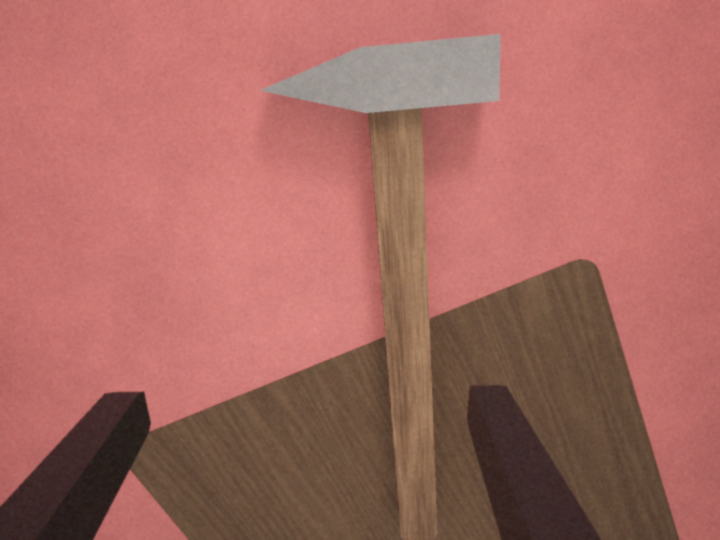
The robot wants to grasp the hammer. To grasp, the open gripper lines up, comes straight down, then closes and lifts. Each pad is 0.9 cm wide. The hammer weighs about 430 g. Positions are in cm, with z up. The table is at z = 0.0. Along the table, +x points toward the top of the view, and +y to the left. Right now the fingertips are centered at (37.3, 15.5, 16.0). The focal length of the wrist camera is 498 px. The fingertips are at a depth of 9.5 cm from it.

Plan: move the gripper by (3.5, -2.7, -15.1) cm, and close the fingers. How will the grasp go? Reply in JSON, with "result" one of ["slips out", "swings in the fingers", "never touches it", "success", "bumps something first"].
{"result": "success"}

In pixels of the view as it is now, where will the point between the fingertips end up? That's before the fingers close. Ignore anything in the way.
(395, 125)

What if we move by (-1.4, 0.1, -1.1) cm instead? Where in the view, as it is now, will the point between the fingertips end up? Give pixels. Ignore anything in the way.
(311, 426)

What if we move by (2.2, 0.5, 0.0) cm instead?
(276, 301)

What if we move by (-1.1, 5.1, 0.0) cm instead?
(53, 449)
